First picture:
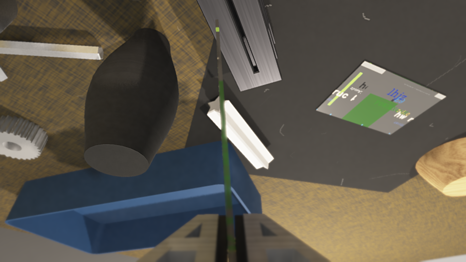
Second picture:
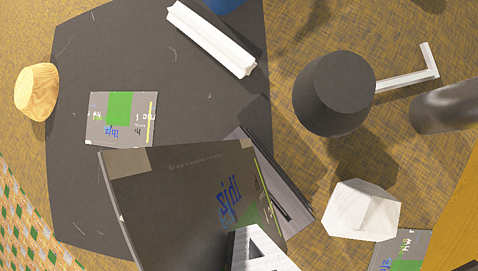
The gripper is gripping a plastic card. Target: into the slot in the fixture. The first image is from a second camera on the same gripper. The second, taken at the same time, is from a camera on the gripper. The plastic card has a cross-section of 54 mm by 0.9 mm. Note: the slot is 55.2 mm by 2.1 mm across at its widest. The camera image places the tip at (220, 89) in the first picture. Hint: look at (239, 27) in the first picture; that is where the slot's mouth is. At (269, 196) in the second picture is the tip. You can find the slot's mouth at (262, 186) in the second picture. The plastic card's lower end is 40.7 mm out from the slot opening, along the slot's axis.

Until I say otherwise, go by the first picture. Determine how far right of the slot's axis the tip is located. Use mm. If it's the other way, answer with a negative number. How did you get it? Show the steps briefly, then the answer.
Tip at (220, 89), slot at (239, 27)
Gap along the axis ≈ 40.7 mm
Pushed straight in, it lands at (221, 28)
Its miss has a component of 18.0 px left
Scale that way ≈ 2.19 px/mm
Offset = 18.0 / 2.19 = 8.2 mm
=> -8.2
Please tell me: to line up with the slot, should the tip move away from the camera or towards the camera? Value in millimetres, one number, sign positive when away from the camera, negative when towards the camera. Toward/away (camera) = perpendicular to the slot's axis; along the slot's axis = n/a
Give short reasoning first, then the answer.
Tip at (220, 89), slot at (239, 27)
Gap along the axis ≈ 40.7 mm
Pushed straight in, it lands at (221, 28)
Its miss has a component of 0.4 px away from the camera
Scale that way ≈ 2.01 px/mm
Offset = 0.4 / 2.01 = 0.2 mm
=> -0.2
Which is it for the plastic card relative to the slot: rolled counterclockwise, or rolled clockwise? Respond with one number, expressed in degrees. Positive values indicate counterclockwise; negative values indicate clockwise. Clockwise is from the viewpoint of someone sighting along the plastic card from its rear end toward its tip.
-20
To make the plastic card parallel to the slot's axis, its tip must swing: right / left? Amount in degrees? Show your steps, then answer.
Tip at (220, 89)
50 mm back along its center line: (228, 225)
If it were straight, that would be at (217, 227)
The difference has a component of 10.8 px right
At about 4.03 px/mm, that's 10.8 / 4.03 = 2.7 mm
Its rear end leans asin(2.7 / 50) = 3° that way, so its tip points left
=> 3° right
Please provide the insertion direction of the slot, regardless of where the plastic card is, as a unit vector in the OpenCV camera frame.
[-0.02, -0.78, 0.62]
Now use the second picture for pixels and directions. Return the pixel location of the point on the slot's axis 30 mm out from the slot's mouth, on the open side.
(255, 197)
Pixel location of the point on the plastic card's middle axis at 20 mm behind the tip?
(262, 209)
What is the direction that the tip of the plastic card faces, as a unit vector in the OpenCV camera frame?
[0.25, -0.01, 0.97]
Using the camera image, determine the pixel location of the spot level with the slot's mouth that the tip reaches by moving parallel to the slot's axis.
(274, 182)
